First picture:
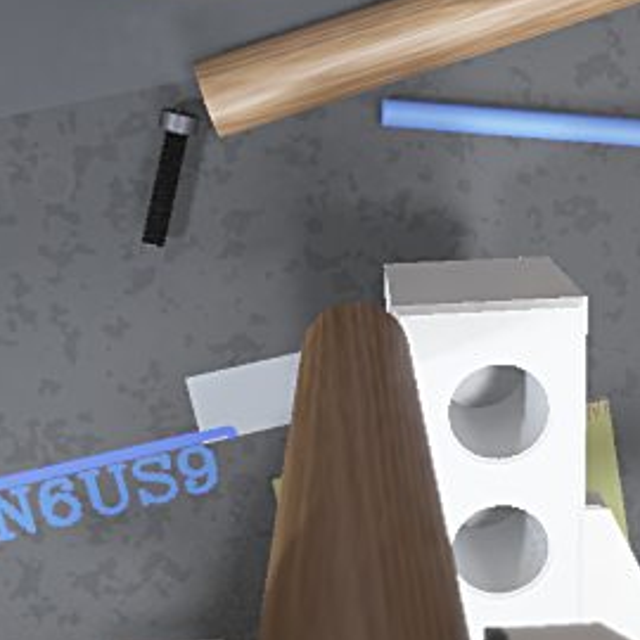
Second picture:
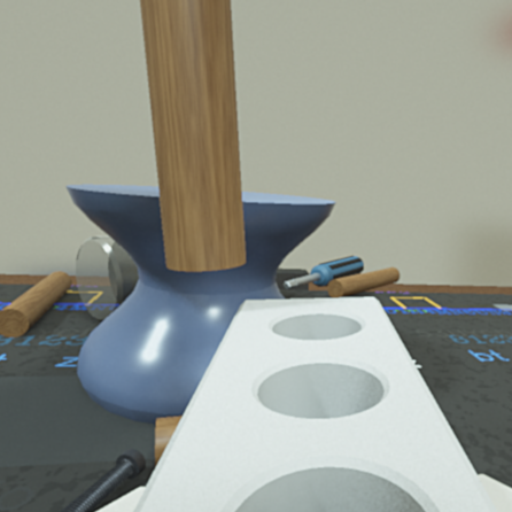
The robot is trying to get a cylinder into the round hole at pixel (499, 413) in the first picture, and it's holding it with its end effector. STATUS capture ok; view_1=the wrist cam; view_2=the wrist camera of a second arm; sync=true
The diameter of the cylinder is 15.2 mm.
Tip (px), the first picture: (355, 354)
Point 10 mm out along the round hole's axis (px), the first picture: (511, 441)
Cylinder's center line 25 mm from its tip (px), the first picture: (358, 427)
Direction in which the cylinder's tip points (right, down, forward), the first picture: [-0.05, -0.23, 0.97]
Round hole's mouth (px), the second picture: (317, 323)
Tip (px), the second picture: (207, 263)
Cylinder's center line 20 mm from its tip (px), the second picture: (198, 158)
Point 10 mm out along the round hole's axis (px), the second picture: (315, 267)
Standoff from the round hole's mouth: 8.5 mm
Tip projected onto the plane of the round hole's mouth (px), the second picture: (210, 304)
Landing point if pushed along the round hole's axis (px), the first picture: (355, 335)
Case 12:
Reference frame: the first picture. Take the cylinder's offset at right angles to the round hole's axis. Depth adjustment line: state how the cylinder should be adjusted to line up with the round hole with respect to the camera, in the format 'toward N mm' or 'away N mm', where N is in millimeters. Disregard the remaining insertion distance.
away 17.5 mm
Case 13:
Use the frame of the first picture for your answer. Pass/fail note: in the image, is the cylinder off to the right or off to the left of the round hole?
Off to the left
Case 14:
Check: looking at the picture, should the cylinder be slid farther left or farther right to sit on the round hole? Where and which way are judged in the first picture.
Farther right
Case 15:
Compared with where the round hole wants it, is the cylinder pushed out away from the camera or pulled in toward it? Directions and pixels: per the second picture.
Pushed out
